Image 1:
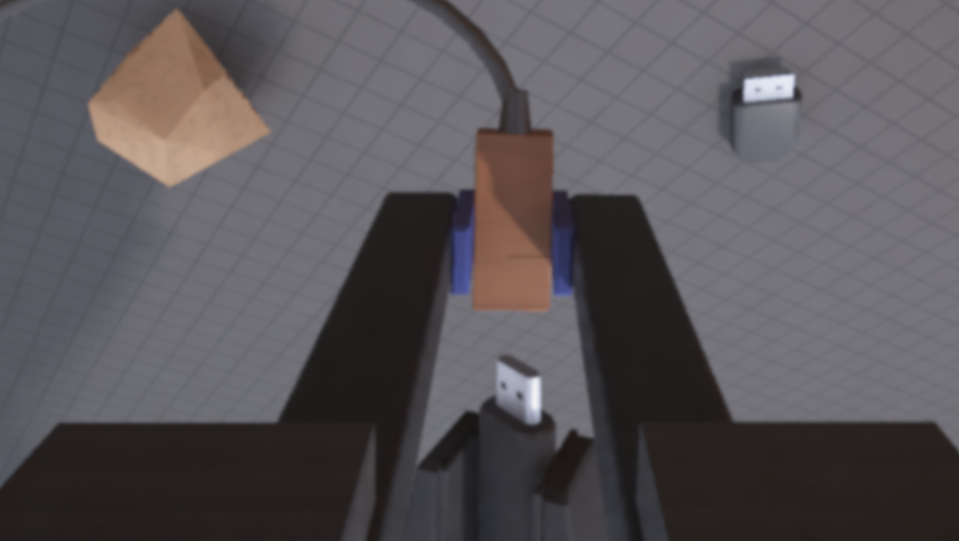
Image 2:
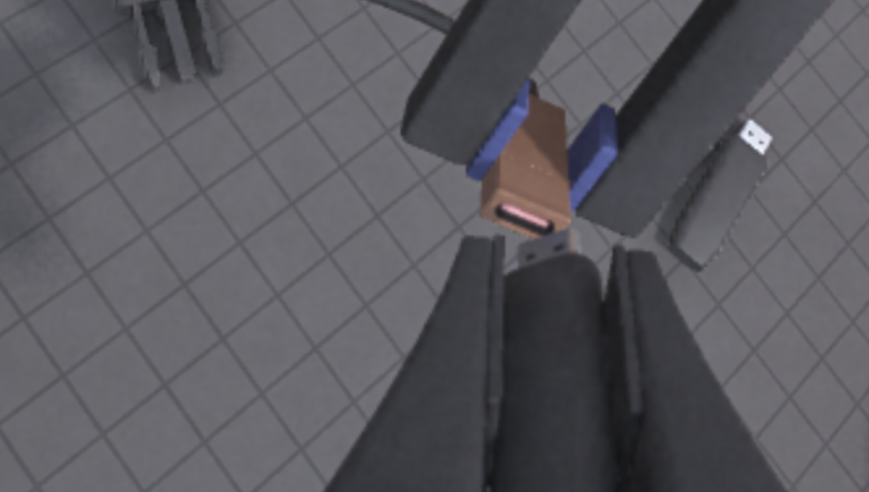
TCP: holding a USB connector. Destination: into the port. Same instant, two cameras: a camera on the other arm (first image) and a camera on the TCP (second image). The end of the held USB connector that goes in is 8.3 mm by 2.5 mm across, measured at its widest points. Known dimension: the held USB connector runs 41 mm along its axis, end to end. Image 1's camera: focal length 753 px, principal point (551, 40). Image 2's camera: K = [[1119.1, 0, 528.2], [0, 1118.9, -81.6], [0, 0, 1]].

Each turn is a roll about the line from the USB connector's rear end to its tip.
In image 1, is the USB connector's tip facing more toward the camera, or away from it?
toward

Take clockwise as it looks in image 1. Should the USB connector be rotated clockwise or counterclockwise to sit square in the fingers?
counterclockwise
